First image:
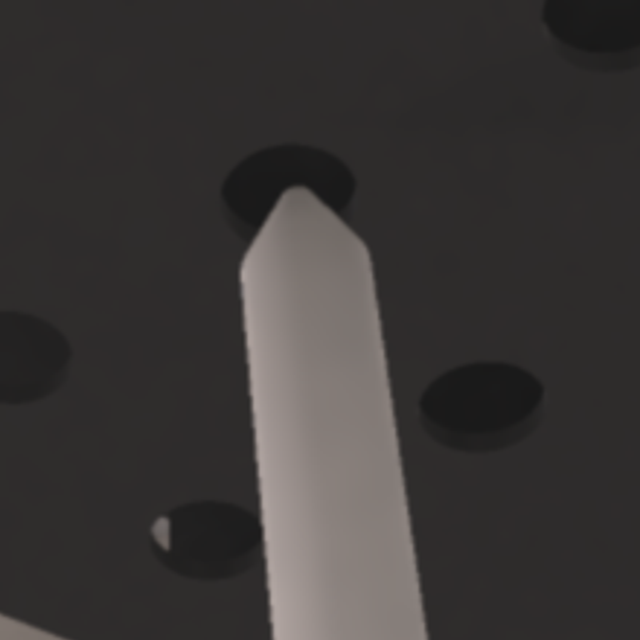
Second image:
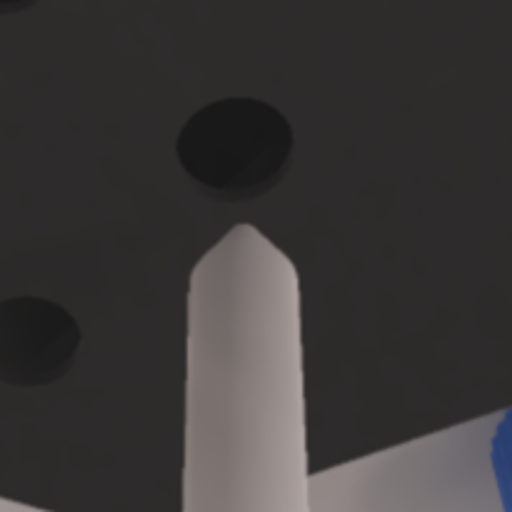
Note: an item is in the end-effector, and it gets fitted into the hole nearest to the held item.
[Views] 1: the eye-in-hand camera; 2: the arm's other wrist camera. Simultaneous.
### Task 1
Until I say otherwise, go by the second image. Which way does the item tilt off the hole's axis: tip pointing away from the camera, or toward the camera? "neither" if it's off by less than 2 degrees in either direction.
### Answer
neither

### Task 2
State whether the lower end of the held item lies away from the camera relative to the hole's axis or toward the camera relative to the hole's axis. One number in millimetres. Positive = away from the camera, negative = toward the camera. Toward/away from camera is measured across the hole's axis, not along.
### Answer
4.5

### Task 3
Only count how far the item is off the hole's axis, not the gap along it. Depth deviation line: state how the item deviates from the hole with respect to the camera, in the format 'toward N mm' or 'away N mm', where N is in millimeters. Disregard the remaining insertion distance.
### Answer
away 4.5 mm
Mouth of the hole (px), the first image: (288, 199)
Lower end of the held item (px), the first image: (297, 199)
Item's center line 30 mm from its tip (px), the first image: (336, 525)
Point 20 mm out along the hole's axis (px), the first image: (295, 401)
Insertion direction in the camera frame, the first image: [0.08, -0.75, 0.66]
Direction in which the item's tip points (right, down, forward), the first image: [0.04, -0.73, 0.68]
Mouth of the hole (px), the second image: (234, 150)
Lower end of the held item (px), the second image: (242, 234)
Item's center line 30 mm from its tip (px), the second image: (244, 473)
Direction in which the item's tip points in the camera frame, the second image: [0.15, -0.64, 0.75]
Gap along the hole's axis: 5.6 mm
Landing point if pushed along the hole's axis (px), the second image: (239, 199)
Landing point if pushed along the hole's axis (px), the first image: (295, 146)
